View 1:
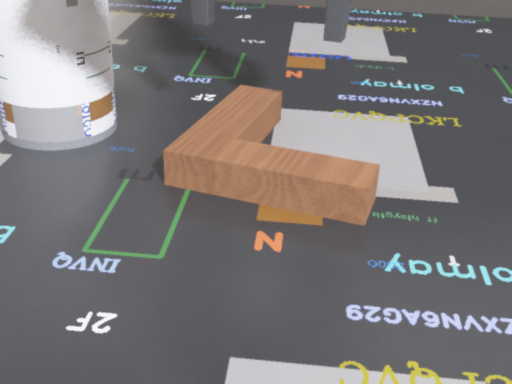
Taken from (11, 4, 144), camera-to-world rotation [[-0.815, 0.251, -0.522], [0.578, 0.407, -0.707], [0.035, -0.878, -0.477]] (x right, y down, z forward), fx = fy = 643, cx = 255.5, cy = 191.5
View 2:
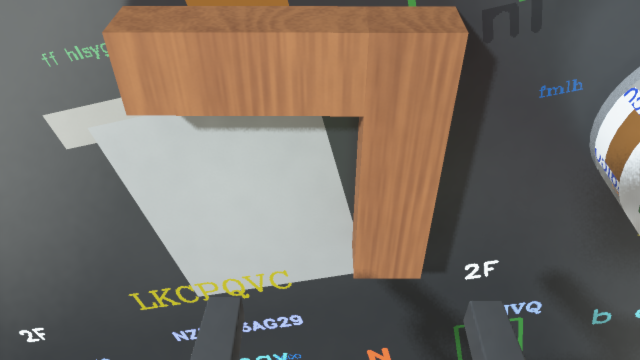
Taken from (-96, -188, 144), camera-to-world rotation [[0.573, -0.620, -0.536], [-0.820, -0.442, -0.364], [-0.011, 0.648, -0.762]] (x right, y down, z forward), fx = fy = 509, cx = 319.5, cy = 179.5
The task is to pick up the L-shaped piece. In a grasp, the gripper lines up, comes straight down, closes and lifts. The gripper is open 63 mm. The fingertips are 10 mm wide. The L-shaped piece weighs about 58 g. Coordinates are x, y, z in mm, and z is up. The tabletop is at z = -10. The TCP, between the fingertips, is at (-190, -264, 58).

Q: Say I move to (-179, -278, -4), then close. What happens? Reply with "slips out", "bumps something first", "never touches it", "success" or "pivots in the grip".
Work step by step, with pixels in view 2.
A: Open fingertips: (311, 167) and (480, 169)
Their height above the table: 6 mm
Way in: clear.
The fingers overlap it by 13 mm from their tips.
Width at the pads: 27 mm
Once gripped, the pads press on it head-on.
Weight: about 58 g
Center of mass: (339, 124), 30 mm horizontally from the middle of where it's gripped
The pads can hold that.
Answer: success
